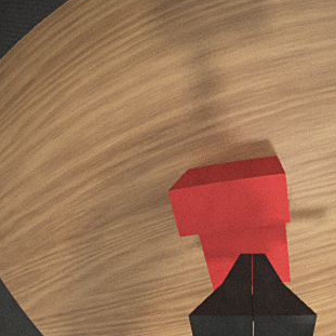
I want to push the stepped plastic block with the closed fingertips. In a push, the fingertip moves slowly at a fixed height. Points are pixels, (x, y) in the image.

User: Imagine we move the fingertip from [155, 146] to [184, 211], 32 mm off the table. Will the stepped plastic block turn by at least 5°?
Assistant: Yes
